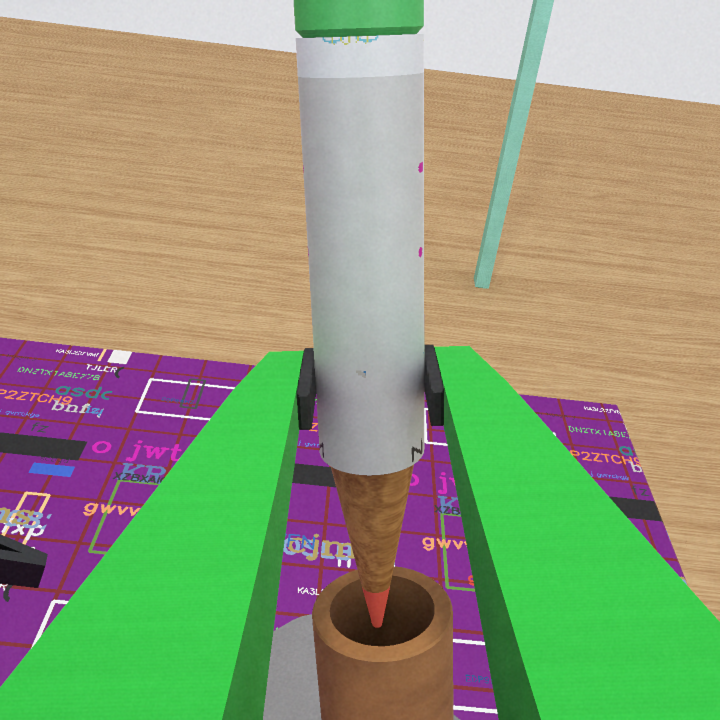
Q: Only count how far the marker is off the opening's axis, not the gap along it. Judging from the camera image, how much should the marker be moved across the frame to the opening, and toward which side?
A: 1.1 mm toward the right
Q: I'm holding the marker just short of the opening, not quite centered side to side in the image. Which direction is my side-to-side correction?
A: Rightward.
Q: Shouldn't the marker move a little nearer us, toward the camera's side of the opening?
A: No
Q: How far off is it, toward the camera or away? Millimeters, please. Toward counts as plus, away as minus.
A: +4.6 mm
